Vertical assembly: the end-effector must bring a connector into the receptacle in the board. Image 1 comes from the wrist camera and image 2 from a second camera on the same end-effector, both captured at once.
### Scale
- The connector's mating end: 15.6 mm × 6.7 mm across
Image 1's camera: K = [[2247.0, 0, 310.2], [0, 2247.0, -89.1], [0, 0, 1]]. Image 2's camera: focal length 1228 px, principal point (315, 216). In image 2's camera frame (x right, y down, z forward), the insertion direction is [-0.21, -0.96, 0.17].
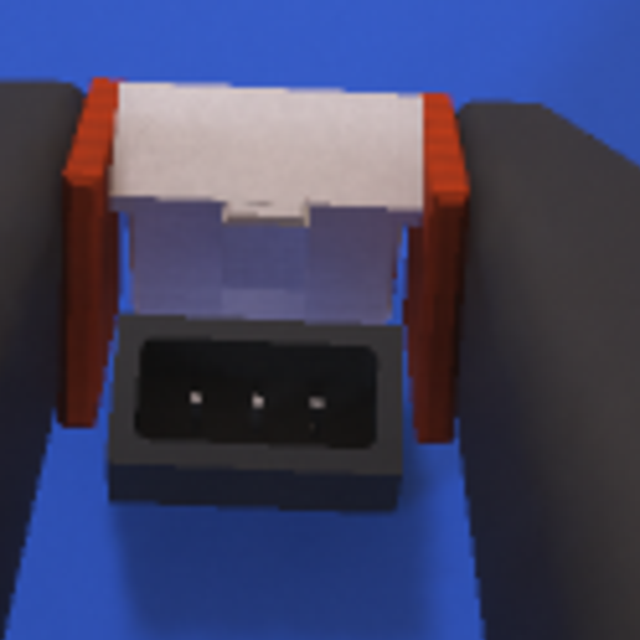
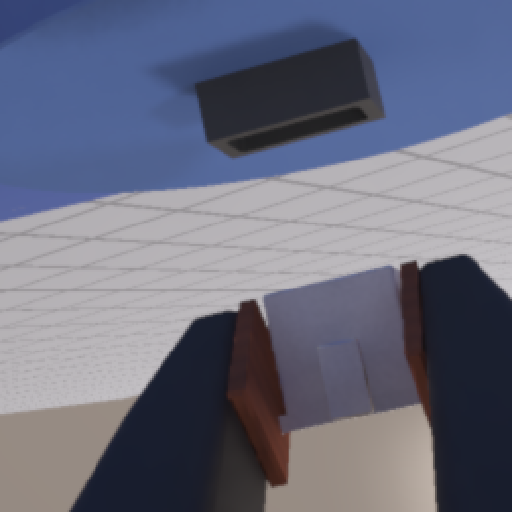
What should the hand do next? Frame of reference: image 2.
It's lined up and straight, so slide it straight in.
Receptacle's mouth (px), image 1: (257, 392)
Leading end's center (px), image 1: (263, 271)
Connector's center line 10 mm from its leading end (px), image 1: (266, 193)
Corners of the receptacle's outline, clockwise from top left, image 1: (141, 336), (378, 346), (376, 449), (133, 439)
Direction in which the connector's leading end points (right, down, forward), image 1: [-0.04, 0.57, 0.82]
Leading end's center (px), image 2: (331, 282)
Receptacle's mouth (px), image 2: (298, 130)
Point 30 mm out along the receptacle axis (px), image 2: (352, 378)
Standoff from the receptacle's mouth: 19 mm
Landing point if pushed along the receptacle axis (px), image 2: (298, 130)
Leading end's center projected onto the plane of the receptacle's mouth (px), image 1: (257, 392)
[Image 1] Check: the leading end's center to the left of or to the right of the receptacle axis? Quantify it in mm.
0 mm
